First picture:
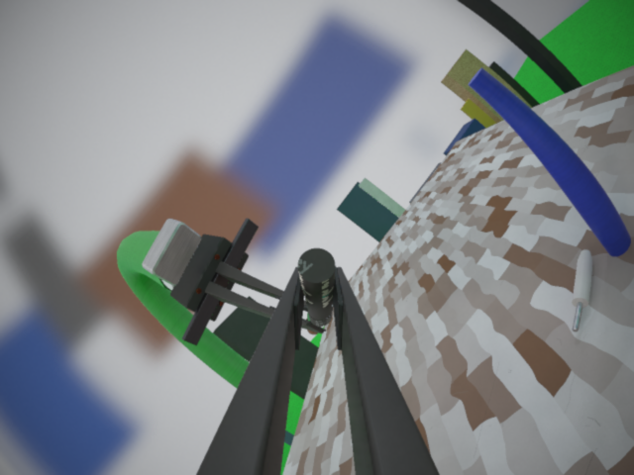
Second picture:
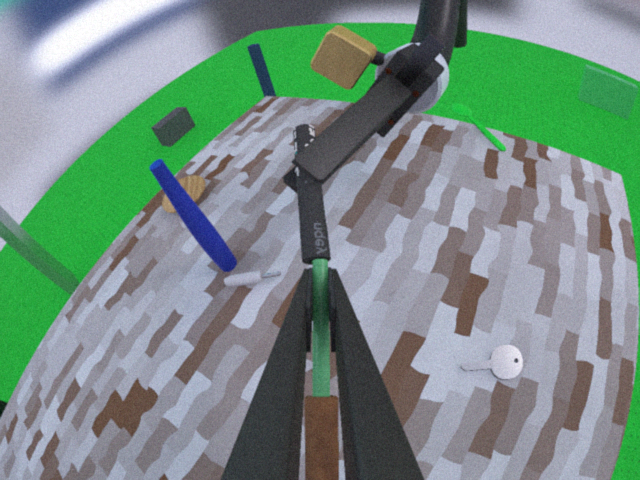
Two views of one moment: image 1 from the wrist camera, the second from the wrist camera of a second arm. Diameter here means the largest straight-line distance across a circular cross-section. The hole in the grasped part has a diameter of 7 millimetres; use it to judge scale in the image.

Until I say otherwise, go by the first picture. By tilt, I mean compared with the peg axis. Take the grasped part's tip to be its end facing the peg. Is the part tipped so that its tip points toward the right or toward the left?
Its tip points toward the right.
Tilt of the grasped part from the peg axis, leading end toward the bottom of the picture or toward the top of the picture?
down
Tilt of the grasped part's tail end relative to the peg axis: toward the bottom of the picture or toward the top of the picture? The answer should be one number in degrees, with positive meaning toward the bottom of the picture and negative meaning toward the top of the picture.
-7
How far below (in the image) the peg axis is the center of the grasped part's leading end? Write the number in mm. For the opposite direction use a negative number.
0.2
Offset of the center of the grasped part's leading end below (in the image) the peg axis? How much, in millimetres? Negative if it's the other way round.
0.2
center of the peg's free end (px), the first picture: [312, 315]
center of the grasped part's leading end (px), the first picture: [320, 315]
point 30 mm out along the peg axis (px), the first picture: [312, 308]
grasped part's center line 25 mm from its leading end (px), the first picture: [319, 303]
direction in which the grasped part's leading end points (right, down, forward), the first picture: [0.03, 0.46, 0.89]
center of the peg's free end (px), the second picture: [320, 261]
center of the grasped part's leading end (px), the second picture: [316, 260]
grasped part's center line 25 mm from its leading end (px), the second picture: [311, 208]
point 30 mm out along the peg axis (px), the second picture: [319, 200]
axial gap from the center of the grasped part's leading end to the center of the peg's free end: 2.0 mm
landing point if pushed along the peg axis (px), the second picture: [316, 265]
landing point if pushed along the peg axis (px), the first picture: [320, 315]
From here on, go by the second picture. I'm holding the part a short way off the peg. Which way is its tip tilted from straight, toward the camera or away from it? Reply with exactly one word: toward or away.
away
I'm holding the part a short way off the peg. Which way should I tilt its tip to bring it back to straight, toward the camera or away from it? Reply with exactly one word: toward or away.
toward
